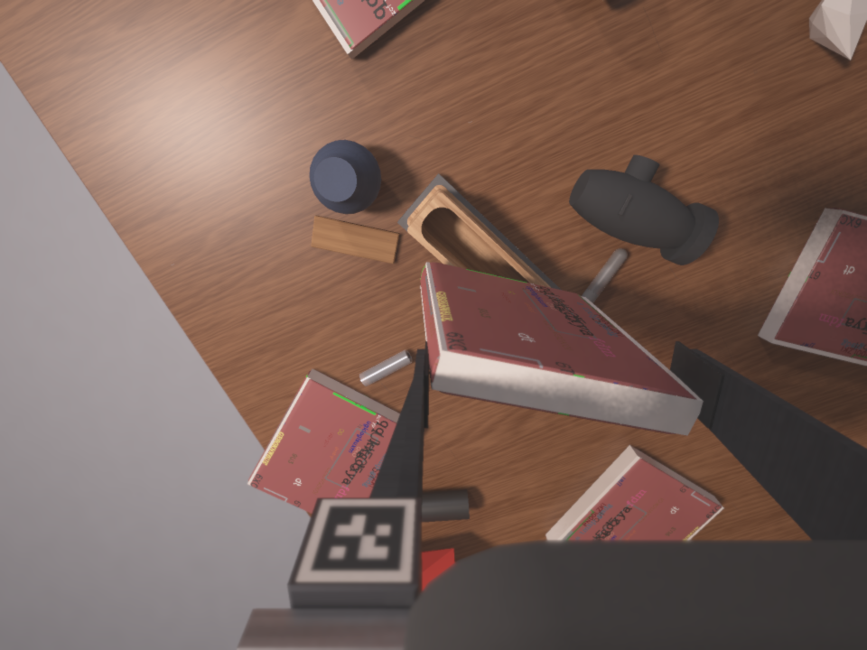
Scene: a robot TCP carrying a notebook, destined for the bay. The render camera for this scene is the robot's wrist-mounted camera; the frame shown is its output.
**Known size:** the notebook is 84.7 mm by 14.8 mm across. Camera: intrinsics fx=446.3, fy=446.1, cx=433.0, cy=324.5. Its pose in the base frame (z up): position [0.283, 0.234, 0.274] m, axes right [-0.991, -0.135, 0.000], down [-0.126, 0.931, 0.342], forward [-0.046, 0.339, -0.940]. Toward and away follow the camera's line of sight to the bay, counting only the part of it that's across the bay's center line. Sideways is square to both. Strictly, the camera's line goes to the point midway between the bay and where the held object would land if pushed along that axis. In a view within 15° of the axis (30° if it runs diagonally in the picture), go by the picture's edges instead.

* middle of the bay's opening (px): (491, 273)
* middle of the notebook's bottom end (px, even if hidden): (503, 291)
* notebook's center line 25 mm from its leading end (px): (514, 309)
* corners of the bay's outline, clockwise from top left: (440, 200), (563, 314), (536, 339), (414, 230)
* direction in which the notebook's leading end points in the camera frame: [-0.06, -0.38, 0.92]
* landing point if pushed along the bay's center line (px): (499, 285)
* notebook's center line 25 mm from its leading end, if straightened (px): (511, 306)
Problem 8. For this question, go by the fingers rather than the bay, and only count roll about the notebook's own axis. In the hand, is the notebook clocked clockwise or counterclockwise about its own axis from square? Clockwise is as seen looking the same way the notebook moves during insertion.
clockwise
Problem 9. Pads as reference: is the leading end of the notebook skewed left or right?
left
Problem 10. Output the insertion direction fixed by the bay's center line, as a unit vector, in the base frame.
[0.00, 0.00, -1.00]
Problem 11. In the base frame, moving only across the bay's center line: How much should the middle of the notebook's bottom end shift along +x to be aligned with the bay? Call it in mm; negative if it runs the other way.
5.5
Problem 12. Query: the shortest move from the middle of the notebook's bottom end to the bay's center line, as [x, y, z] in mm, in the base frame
[5.5, -5.6, 0.0]
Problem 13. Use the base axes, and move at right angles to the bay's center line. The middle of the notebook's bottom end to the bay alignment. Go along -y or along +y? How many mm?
5.6 mm -y
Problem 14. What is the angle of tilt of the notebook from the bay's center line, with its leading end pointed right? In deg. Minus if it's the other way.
-2
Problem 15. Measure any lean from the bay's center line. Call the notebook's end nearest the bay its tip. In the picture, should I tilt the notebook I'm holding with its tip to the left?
No
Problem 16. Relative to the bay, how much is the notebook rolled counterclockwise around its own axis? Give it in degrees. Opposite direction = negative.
28
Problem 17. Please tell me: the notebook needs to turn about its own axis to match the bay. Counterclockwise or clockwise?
clockwise
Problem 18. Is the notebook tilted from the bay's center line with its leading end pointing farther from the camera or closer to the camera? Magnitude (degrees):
4° closer
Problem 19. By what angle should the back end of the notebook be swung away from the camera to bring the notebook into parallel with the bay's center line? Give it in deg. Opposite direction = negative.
-4
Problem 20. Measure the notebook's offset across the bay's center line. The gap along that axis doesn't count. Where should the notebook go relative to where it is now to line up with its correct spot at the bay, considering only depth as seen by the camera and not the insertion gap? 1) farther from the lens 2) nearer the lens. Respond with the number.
2
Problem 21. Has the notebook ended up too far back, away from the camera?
Yes
